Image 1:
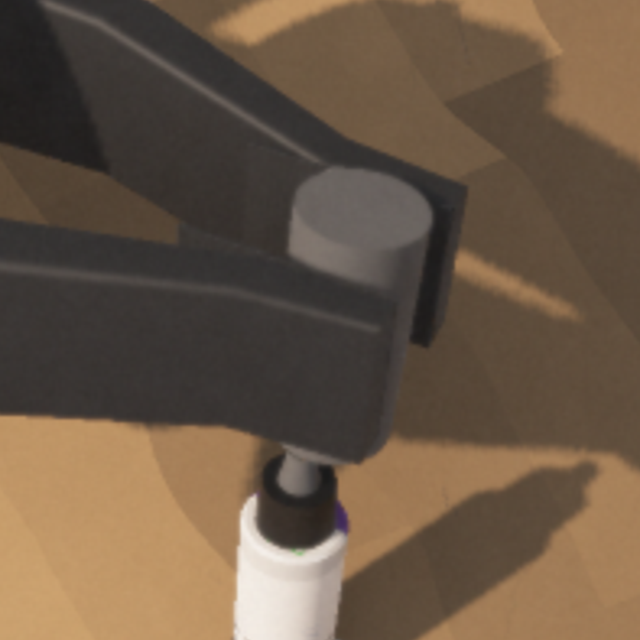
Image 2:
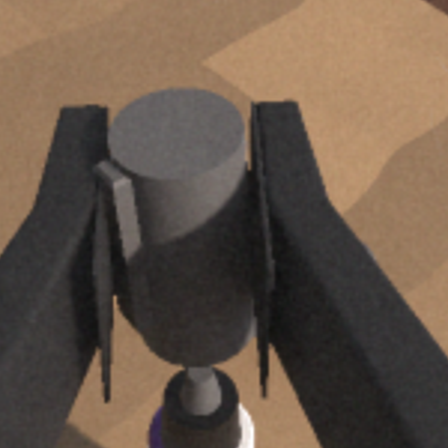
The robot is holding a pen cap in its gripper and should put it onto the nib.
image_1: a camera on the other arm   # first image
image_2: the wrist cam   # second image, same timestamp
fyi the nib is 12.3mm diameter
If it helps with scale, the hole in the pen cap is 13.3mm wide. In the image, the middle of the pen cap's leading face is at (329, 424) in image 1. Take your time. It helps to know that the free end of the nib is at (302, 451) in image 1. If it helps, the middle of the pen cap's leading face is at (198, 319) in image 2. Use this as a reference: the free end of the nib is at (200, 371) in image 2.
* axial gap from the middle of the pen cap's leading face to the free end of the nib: 7.1 mm
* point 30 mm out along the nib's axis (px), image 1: (318, 288)
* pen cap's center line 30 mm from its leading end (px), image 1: (357, 244)
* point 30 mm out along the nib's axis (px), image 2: (199, 224)
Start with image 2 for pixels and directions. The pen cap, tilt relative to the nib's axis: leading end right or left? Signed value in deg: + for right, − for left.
4
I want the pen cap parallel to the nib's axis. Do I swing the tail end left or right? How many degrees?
right, 4 degrees
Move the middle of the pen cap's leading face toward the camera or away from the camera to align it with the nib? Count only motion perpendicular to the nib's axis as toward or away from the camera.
toward
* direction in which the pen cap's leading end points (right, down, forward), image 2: [0.08, 0.81, 0.58]
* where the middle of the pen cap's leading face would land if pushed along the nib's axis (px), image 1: (325, 459)
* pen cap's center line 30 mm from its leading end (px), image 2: (179, 163)
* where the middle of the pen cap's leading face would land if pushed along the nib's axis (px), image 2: (198, 351)
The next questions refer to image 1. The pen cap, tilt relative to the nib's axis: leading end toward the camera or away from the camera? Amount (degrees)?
toward, 4 degrees
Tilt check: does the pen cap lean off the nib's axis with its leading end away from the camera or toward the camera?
toward
